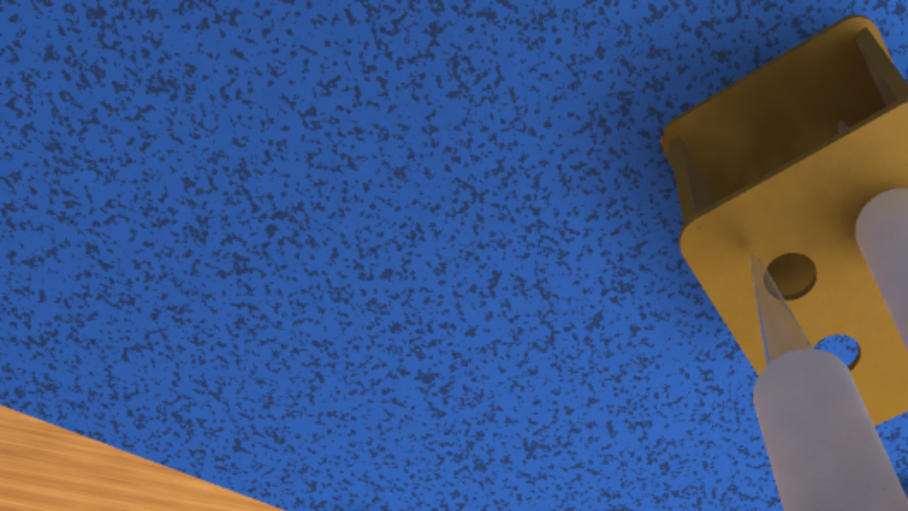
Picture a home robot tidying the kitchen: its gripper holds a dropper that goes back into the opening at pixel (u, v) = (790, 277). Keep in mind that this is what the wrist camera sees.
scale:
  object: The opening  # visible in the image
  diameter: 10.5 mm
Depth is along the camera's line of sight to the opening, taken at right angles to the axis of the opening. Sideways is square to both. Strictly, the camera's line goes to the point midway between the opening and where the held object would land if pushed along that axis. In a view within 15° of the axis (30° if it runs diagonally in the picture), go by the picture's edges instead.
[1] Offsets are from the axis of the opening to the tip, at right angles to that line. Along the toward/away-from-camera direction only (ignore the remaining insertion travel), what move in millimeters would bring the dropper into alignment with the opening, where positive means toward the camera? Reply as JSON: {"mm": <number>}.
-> {"mm": -8.8}

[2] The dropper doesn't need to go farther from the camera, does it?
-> Yes, it does.

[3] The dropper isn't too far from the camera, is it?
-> No, it isn't.

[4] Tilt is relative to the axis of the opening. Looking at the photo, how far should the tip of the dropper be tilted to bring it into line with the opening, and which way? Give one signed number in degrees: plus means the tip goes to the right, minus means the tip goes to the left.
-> 2°

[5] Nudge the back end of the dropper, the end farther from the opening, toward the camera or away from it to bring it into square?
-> Away from it

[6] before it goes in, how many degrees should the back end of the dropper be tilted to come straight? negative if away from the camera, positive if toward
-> -4°

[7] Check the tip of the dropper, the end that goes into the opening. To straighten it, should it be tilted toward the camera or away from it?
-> Toward the camera

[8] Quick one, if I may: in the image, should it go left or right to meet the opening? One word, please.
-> right

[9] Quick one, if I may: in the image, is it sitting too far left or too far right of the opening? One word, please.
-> left
